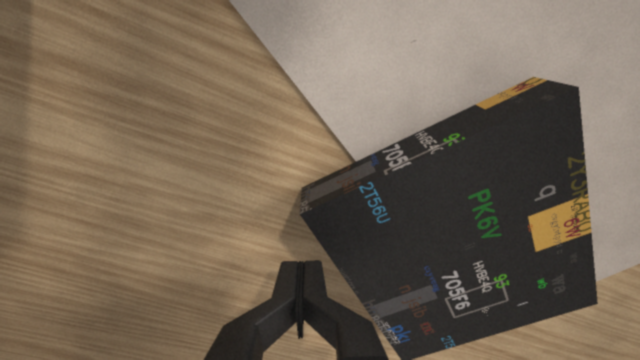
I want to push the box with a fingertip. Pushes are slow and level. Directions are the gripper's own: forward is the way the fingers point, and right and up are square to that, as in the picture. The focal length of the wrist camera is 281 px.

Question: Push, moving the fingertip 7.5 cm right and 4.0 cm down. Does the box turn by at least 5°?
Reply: Yes.

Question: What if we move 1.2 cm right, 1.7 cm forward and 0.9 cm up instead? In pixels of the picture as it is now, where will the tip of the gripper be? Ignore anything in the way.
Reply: (325, 235)

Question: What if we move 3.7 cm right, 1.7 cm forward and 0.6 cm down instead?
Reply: (371, 256)

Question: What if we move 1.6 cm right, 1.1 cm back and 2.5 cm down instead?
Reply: (336, 325)
